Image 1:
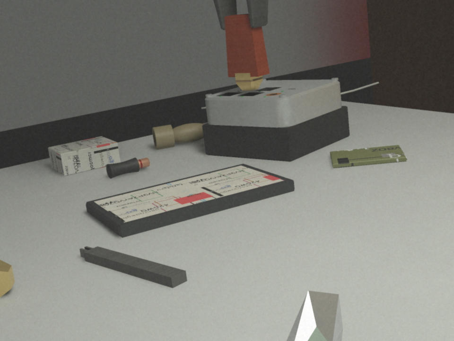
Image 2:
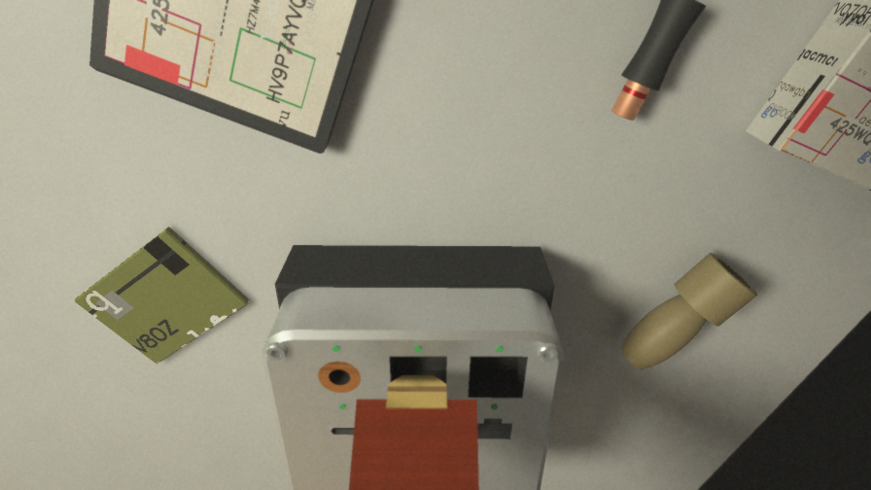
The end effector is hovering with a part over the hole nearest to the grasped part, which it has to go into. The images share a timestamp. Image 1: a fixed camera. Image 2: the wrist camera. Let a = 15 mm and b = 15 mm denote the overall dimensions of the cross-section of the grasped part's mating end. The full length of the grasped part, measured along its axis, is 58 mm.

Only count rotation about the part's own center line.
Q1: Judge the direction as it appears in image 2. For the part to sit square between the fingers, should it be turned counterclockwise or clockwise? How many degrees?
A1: 0.0°
